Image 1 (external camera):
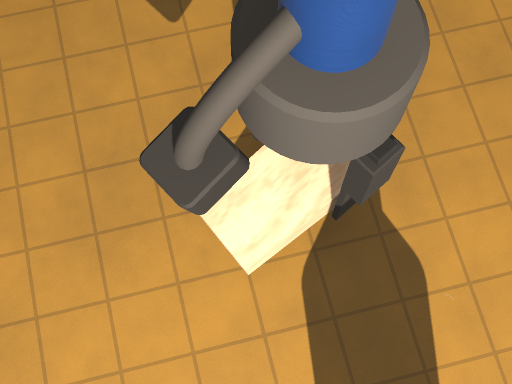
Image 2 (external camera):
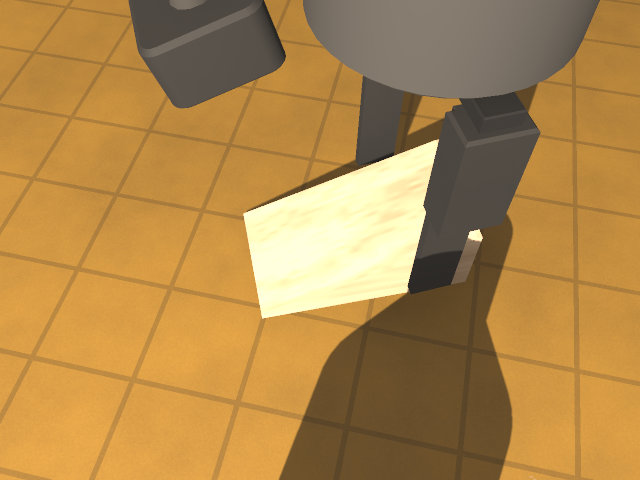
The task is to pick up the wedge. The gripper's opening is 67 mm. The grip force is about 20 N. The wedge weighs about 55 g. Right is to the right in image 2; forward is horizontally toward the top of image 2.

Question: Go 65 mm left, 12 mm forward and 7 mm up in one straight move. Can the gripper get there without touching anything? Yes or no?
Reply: No
